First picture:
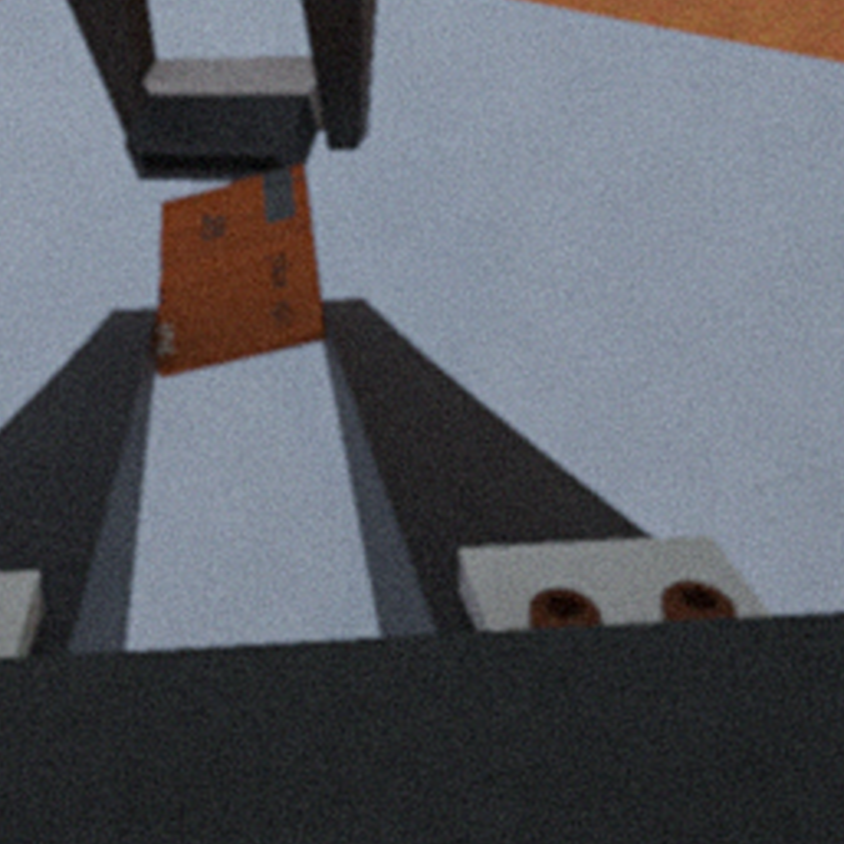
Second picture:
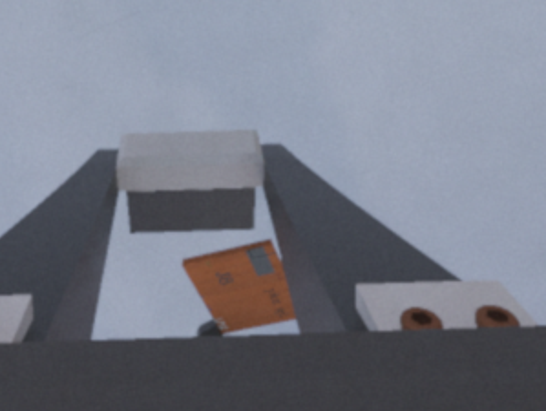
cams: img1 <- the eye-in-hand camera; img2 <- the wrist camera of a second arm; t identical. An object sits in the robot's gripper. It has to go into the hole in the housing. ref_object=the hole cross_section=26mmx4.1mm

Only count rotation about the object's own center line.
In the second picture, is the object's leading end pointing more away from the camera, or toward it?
toward
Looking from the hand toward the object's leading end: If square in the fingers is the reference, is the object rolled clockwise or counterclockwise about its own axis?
counterclockwise
